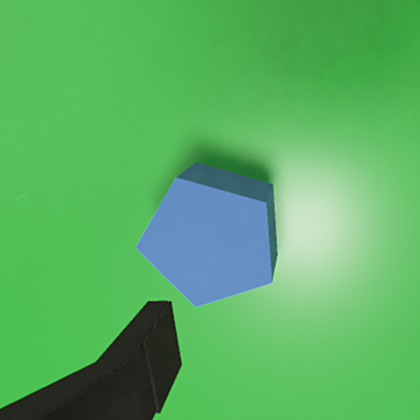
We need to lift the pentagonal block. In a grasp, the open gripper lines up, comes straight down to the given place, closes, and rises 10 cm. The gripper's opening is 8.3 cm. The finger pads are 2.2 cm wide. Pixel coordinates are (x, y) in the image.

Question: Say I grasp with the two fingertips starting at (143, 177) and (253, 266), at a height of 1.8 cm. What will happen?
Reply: A finger hits the pentagonal block on the way in.
